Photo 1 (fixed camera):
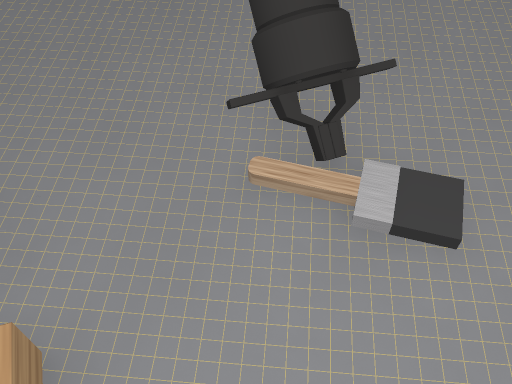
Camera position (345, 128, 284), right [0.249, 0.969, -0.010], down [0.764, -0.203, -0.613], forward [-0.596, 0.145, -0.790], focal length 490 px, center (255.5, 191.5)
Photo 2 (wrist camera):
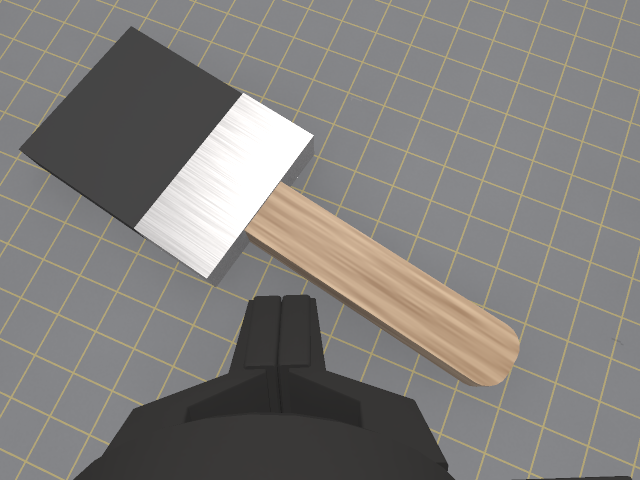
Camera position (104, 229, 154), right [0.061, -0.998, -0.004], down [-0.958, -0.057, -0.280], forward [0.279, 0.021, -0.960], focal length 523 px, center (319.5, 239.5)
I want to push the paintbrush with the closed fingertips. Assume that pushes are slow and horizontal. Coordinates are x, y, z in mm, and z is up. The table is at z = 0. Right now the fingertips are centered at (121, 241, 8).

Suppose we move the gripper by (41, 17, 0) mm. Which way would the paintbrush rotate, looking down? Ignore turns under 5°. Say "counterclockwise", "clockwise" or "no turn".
no turn

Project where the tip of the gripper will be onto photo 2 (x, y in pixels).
(236, 182)

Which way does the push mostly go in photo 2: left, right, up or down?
up

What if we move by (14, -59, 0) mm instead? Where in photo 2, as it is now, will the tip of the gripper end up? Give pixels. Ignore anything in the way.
(495, 287)

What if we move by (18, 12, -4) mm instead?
(249, 262)

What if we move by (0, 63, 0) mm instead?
(57, 311)

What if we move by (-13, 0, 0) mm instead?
(280, 374)
